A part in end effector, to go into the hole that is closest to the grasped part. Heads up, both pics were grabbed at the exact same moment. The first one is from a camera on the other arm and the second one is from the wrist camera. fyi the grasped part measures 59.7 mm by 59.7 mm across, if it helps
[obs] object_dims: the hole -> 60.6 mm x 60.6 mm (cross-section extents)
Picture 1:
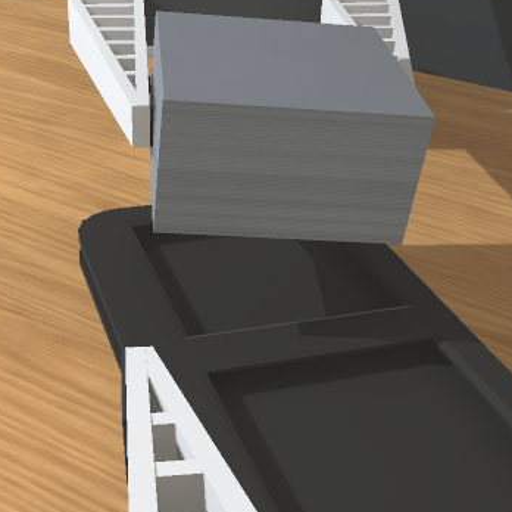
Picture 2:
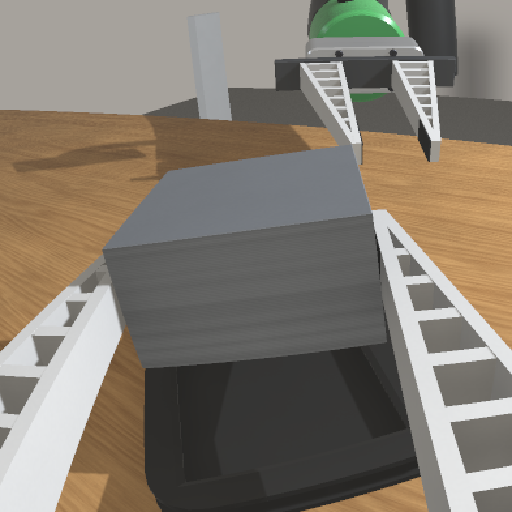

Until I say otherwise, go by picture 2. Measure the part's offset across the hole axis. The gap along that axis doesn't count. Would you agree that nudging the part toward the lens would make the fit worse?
No
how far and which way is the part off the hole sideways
3 mm right
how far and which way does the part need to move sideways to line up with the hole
3 mm left
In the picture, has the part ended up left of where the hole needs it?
No
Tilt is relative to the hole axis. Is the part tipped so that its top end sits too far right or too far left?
left
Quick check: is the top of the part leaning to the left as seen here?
Yes.
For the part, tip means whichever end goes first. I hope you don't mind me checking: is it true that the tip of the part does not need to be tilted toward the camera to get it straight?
Yes
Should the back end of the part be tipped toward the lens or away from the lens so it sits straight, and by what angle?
Toward the lens, 3°
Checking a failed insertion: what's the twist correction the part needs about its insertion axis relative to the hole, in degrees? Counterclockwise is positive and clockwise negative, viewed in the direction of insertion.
13°
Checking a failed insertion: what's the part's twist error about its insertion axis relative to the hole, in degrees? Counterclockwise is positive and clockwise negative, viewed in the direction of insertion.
-13°
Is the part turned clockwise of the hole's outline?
Yes.
